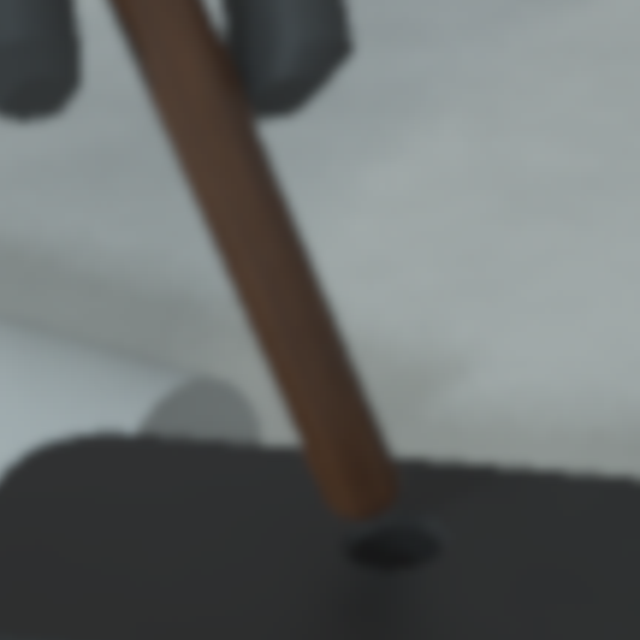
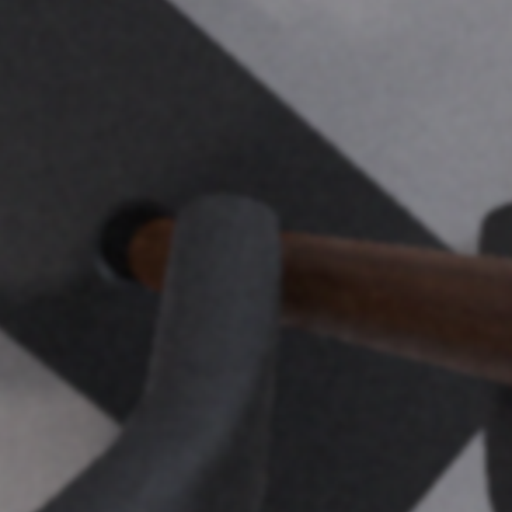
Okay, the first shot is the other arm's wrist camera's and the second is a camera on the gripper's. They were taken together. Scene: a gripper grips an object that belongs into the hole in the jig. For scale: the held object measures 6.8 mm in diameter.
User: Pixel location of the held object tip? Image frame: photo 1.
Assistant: (373, 510)
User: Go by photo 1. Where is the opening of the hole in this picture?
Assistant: (394, 541)
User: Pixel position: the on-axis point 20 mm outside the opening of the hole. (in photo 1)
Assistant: (377, 332)
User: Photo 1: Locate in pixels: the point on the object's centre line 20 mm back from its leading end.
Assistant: (293, 322)
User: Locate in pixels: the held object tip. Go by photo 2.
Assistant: (155, 253)
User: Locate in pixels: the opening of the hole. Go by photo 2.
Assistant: (139, 245)
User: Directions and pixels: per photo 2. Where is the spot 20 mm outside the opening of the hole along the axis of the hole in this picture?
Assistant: (144, 258)
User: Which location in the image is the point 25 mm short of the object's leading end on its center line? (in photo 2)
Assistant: (249, 271)
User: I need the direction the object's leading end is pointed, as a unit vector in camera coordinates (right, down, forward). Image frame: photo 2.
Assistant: [-0.42, -0.08, 0.91]
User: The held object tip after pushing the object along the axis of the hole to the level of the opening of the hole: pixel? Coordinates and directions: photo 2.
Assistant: (154, 251)
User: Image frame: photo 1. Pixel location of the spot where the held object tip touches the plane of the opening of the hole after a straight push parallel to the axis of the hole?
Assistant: (376, 542)
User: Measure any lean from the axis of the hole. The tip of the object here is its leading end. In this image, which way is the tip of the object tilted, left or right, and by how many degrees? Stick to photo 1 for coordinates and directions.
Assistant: Right, 15 degrees
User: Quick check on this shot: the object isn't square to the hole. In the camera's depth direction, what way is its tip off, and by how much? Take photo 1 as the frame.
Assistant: Away from the camera, 6°
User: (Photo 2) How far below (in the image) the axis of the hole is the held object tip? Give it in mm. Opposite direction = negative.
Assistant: +0.6
